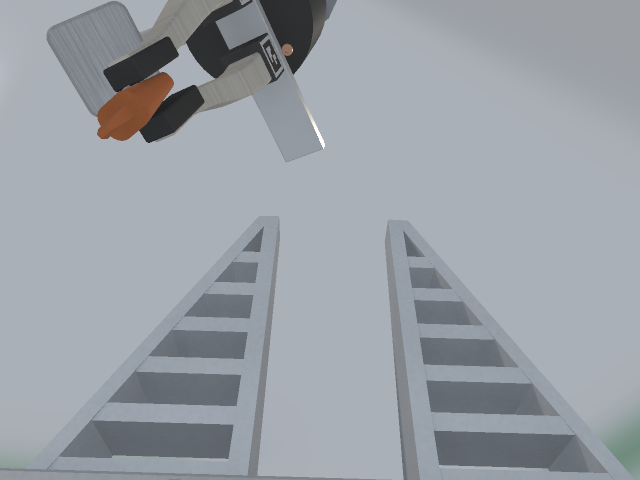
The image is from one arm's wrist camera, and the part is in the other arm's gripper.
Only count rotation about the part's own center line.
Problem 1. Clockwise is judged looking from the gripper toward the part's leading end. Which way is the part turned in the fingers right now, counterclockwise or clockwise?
Clockwise
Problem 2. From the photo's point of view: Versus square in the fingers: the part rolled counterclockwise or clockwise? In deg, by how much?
Counterclockwise, 13 degrees
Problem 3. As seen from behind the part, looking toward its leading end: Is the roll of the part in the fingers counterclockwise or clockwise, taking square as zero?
Clockwise
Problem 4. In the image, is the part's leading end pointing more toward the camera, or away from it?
Toward
